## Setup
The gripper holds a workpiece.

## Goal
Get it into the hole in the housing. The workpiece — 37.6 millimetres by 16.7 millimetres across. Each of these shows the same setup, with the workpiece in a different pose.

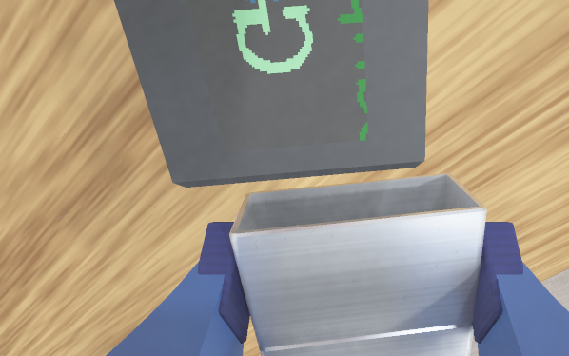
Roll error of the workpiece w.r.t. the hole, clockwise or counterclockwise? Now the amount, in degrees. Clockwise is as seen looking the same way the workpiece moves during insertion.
clockwise, 2 degrees
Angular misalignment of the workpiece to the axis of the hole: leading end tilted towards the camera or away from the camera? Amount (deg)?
0 degrees
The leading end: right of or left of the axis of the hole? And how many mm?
left, 8.1 mm
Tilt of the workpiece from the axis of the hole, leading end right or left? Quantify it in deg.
0 degrees
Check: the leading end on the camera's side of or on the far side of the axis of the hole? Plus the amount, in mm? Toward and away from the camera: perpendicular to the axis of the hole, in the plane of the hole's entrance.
far side, 0.9 mm
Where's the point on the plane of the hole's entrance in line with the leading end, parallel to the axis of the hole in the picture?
(308, 202)
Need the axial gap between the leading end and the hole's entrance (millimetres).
6.5 mm

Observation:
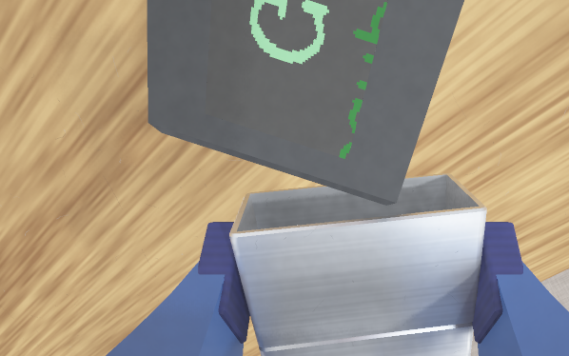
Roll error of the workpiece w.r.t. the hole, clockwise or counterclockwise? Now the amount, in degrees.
clockwise, 16 degrees
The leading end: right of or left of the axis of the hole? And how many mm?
left, 10.3 mm
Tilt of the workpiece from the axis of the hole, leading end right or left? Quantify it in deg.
left, 19 degrees
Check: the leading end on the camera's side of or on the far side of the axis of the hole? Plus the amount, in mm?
camera's side, 0.1 mm
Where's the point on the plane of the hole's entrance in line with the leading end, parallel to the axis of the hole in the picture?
(296, 205)
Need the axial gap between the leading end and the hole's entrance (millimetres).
8.0 mm

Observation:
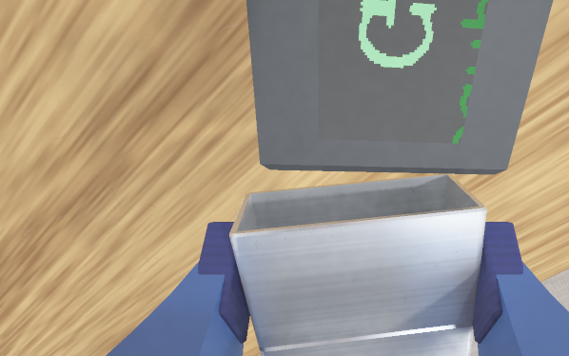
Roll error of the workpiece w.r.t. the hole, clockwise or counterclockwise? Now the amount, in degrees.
0 degrees
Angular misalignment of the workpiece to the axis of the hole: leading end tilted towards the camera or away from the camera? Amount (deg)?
away, 2 degrees
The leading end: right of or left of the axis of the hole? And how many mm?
right, 4.6 mm
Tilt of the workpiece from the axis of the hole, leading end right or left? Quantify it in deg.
left, 7 degrees
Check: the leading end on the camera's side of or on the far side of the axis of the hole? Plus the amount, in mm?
far side, 0.7 mm
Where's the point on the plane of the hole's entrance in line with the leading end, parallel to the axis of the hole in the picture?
(380, 196)
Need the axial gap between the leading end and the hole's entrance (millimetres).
6.7 mm

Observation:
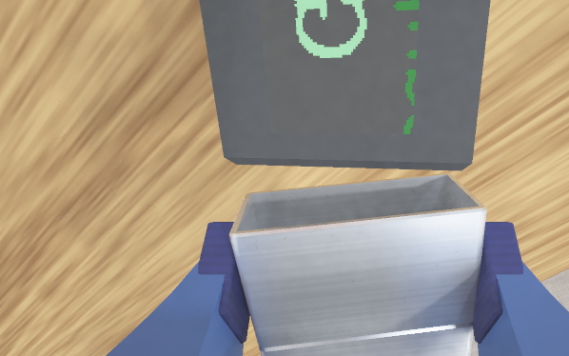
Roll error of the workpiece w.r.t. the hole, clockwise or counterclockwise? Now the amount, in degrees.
clockwise, 18 degrees
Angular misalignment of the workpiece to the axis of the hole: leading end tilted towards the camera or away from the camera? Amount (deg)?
towards, 6 degrees
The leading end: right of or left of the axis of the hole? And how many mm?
right, 0.2 mm
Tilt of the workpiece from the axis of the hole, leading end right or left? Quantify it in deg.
left, 3 degrees
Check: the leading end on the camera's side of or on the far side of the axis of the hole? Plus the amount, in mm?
camera's side, 0.1 mm
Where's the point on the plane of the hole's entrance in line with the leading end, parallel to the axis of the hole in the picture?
(356, 199)
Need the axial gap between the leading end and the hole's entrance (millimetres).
6.9 mm

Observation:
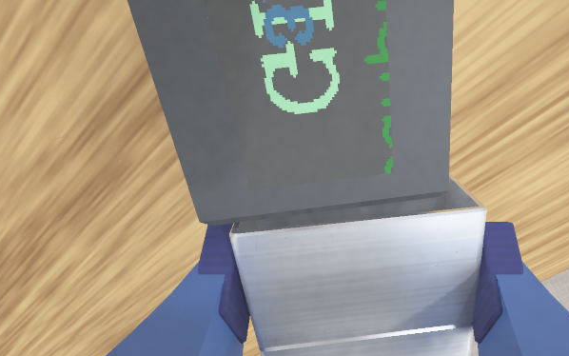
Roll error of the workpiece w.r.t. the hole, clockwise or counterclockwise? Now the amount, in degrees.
0 degrees
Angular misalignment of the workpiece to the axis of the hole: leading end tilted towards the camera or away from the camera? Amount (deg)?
towards, 1 degree
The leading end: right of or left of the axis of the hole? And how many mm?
left, 5.1 mm
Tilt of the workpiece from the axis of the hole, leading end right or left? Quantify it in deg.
right, 1 degree
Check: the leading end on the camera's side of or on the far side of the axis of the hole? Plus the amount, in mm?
camera's side, 2.0 mm
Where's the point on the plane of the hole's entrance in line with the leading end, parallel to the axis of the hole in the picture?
(326, 206)
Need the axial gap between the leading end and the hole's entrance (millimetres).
1.7 mm

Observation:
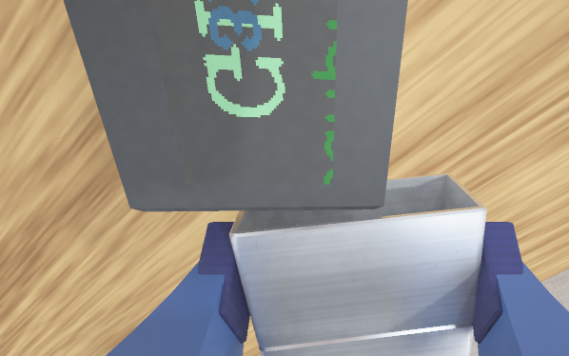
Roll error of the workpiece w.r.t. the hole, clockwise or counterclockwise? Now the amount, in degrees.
counterclockwise, 2 degrees
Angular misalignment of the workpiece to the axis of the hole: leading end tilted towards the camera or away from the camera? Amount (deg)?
away, 7 degrees
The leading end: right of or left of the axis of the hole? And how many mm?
left, 15.0 mm
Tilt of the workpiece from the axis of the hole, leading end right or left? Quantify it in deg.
left, 7 degrees
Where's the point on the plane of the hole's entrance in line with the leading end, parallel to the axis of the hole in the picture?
(269, 207)
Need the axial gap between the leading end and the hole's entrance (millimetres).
3.0 mm

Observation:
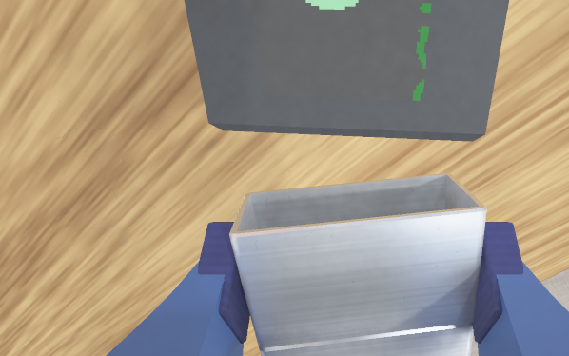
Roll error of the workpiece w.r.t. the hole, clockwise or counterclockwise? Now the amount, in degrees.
clockwise, 15 degrees
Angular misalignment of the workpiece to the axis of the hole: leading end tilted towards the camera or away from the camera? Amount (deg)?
away, 2 degrees
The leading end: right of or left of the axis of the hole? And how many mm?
right, 0.4 mm
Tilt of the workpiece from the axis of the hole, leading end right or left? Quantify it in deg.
left, 4 degrees
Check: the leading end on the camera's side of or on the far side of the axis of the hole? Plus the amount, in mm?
camera's side, 2.8 mm
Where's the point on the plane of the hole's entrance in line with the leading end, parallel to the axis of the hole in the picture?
(357, 205)
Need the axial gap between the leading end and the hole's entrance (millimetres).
13.0 mm

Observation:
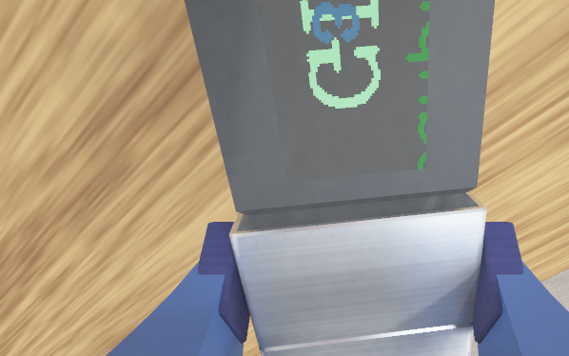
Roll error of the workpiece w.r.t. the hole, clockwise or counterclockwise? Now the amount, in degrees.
0 degrees
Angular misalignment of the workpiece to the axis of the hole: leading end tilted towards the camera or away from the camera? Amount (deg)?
0 degrees
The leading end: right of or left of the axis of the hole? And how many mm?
0.0 mm
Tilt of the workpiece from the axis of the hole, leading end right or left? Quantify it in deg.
0 degrees
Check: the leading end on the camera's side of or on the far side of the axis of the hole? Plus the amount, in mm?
0.0 mm
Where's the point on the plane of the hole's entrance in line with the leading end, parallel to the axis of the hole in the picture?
(354, 199)
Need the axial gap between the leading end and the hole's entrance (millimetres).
1.8 mm
